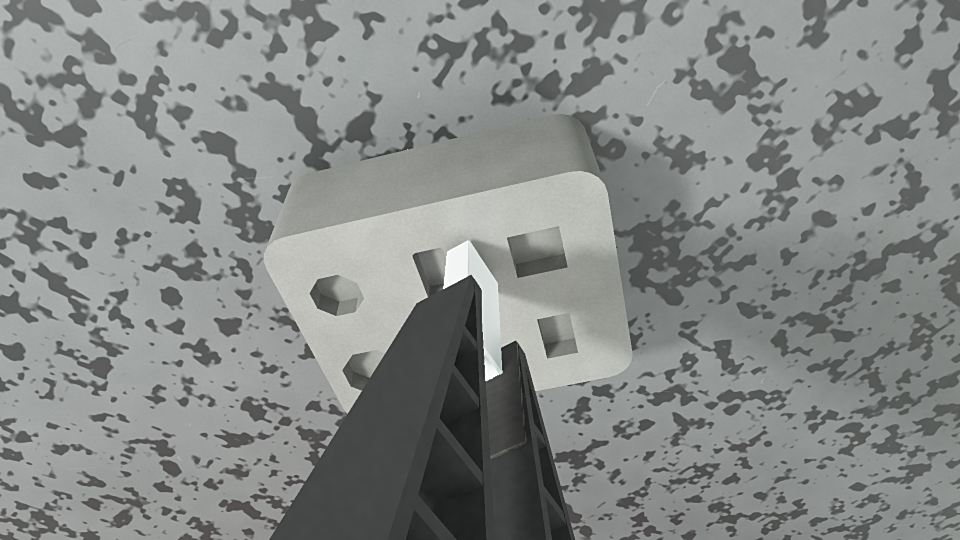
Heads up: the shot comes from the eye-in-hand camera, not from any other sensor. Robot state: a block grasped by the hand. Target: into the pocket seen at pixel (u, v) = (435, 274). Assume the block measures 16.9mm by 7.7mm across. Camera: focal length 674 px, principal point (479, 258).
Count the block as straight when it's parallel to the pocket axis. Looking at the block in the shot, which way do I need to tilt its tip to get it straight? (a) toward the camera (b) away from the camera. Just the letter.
a

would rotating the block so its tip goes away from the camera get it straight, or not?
no

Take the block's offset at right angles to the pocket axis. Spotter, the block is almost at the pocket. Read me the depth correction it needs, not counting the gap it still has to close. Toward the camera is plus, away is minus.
-4.9 mm

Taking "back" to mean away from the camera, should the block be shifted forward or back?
back

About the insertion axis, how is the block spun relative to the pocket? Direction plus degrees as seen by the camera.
CCW 16.7°

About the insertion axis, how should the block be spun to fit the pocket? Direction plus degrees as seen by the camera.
CW 16.7°

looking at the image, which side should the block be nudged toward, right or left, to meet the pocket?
left

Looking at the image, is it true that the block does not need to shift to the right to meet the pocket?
Yes

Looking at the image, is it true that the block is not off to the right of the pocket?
No
